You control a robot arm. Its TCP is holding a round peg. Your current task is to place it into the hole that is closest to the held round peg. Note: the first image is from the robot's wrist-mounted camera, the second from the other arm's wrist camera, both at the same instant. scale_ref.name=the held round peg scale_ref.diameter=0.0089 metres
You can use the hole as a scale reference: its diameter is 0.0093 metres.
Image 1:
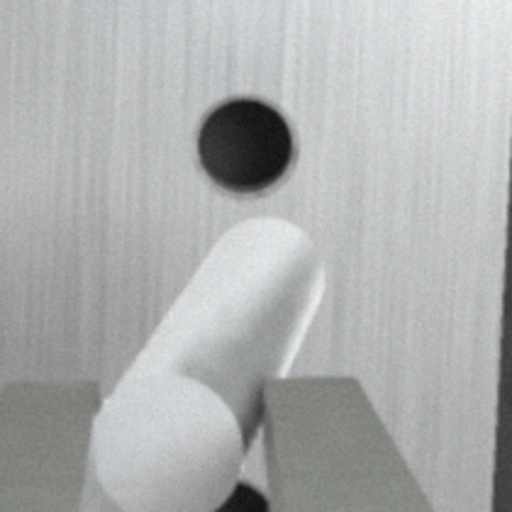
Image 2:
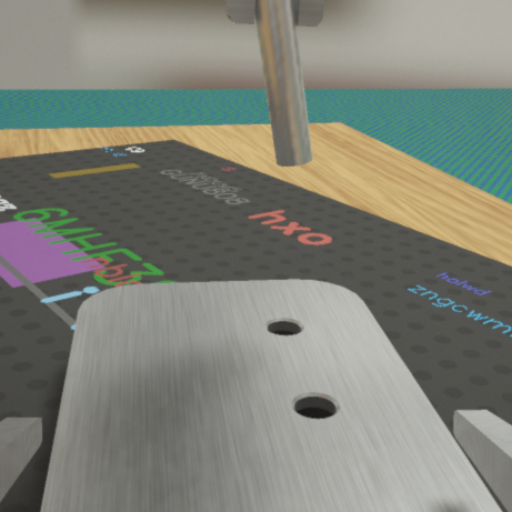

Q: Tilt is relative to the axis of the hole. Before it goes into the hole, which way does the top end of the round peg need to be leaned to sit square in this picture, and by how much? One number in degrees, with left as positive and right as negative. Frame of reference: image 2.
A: -10°
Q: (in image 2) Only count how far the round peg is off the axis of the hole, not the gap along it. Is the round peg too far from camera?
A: No
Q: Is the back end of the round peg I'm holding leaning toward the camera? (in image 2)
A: Yes.
